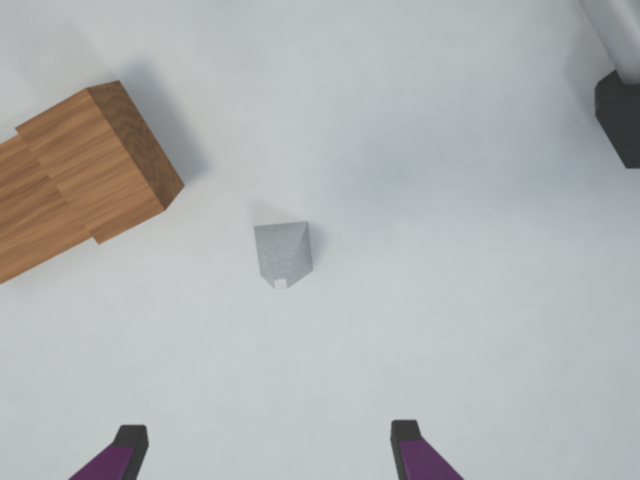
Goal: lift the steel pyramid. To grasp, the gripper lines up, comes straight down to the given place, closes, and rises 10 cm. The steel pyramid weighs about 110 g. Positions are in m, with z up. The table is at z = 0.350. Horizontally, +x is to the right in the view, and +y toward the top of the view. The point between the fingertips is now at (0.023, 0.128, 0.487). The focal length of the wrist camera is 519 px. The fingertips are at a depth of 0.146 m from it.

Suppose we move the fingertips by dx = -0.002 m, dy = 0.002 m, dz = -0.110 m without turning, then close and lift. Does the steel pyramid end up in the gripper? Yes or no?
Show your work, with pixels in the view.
Open fingertips: (208, 267) and (350, 266)
Their height above the table: 0.027 m
Way in: clear.
The fingers overlap it by 0.016 m from their tips.
Width at the pads: 0.013 m
Once gripped, the pads press on it about 15° from head-on.
Weight: about 110 g
Center of mass: (283, 258), 0.002 m horizontally from the middle of where it's gripped
The pads can hold that.
Answer: Yes

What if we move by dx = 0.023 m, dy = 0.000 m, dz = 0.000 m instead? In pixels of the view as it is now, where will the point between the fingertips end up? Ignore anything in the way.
(350, 430)

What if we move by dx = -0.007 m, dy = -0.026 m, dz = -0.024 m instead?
(255, 445)

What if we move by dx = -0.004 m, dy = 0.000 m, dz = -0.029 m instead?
(263, 371)

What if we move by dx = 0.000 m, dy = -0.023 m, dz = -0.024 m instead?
(276, 436)
